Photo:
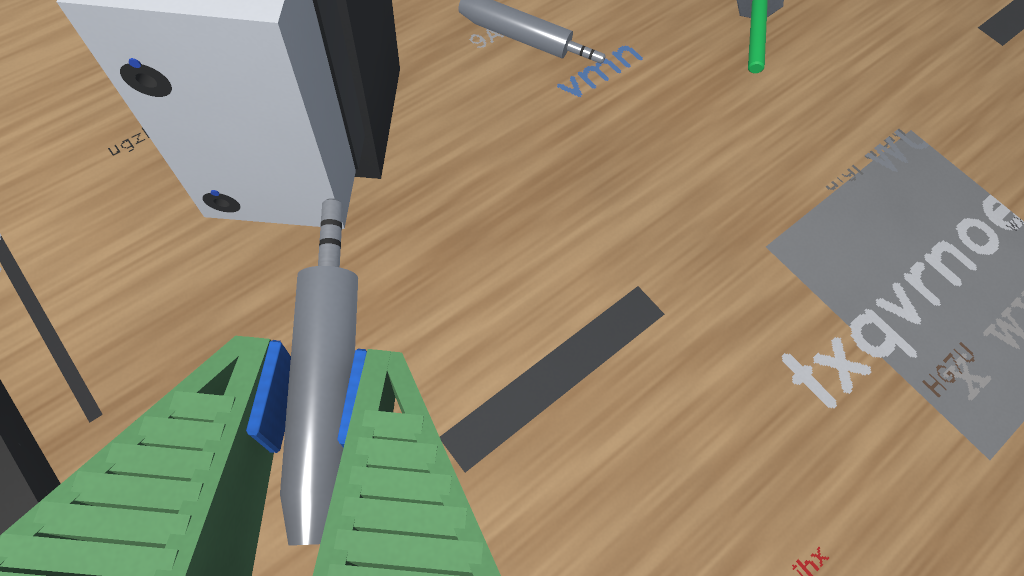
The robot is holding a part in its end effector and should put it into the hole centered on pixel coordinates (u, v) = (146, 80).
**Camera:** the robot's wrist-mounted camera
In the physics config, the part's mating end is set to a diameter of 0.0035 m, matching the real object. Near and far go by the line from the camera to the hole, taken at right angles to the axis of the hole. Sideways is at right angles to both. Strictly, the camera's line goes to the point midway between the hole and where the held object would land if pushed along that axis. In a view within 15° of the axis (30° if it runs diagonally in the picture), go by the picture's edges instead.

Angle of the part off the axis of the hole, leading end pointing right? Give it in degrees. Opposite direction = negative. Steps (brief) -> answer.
Leading end at (332, 201)
50 mm back along its center line: (313, 506)
If it were straight, that would be at (270, 503)
The difference has a component of 45.5 px right
At about 7.11 px/mm, that's 45.5 / 7.11 = 6.4 mm
Its rear end leans asin(6.4 / 50) = 7° that way, so its leading end points left
Answer: -7
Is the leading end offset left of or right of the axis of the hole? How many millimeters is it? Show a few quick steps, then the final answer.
Leading end at (332, 201), hole at (146, 80)
Gap along the axis ≈ 24.6 mm
Pushed straight in, it lands at (355, 91)
Its miss has a component of 204.4 px right
Scale that way ≈ 5.85 px/mm
Offset = 204.4 / 5.85 = 34.9 mm
Answer: right, 34.9 mm
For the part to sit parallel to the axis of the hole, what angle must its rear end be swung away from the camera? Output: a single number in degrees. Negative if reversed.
-1
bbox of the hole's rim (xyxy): [135, 73, 157, 87]
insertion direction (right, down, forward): [0.06, -0.90, 0.43]
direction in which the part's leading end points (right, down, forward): [-0.04, -0.94, 0.35]
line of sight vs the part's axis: 62 degrees
